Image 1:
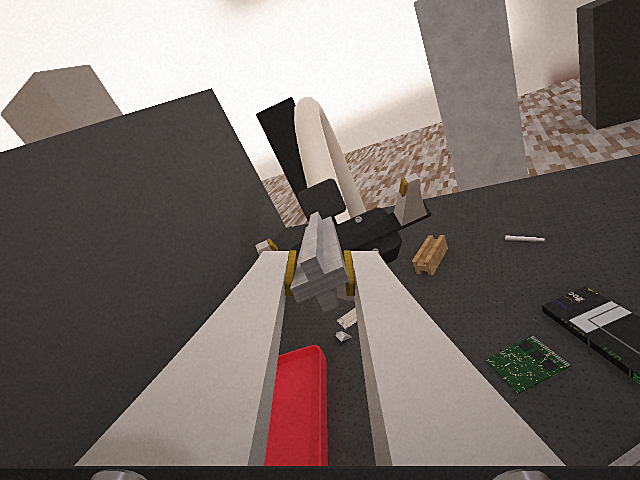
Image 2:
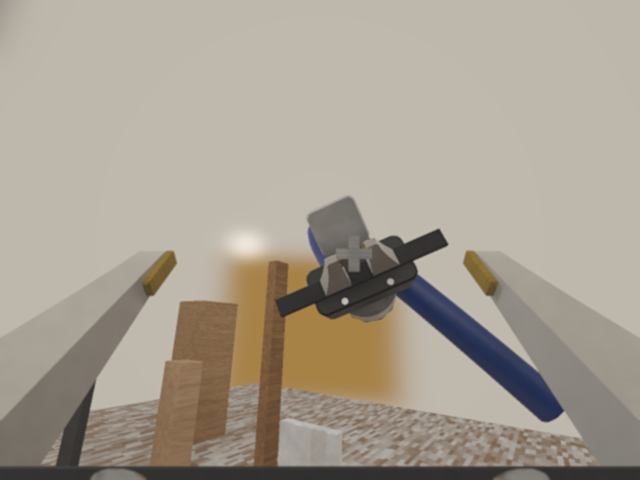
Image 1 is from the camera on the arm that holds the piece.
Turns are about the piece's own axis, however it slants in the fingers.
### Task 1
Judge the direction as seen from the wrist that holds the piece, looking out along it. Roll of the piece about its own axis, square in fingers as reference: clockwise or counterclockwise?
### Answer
Counterclockwise
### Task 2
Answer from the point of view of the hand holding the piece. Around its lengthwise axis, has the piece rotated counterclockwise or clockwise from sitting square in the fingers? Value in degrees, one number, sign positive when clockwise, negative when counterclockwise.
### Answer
-24
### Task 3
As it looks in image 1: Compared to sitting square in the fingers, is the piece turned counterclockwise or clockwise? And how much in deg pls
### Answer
24° counterclockwise
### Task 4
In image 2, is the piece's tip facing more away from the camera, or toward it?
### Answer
Toward
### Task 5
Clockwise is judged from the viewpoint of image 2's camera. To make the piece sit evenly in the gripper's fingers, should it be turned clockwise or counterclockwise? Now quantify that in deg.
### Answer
24° counterclockwise
